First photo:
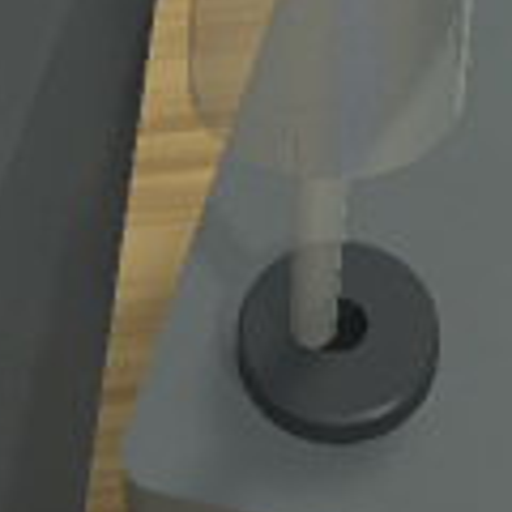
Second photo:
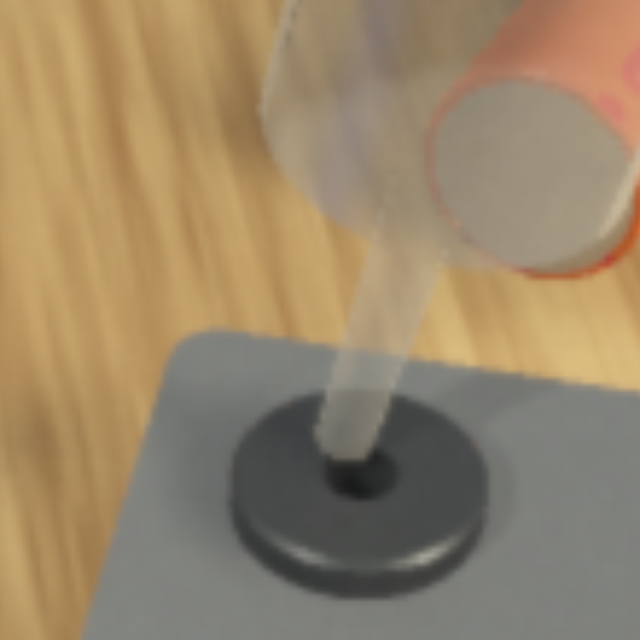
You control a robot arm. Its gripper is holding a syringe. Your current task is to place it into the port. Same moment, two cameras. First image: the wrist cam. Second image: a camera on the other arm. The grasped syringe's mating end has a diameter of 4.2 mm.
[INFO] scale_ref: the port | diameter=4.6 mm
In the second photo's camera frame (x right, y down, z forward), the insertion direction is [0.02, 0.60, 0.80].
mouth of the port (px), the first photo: (338, 324)
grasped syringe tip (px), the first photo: (312, 329)
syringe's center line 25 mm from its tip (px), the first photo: (327, 50)
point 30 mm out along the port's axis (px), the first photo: (337, 35)
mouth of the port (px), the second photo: (360, 472)
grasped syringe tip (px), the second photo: (343, 439)
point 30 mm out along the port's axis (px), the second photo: (414, 29)
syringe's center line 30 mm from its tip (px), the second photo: (489, 14)
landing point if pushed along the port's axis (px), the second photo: (341, 450)
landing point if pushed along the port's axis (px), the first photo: (312, 336)
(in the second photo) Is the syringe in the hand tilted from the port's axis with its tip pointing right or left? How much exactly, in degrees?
left, 9°
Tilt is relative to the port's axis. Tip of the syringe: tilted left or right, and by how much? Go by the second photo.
Left by 9°
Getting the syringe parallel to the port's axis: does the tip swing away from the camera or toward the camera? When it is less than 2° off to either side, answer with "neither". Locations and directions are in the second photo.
neither
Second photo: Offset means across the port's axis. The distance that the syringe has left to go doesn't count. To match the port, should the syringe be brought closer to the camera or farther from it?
Closer
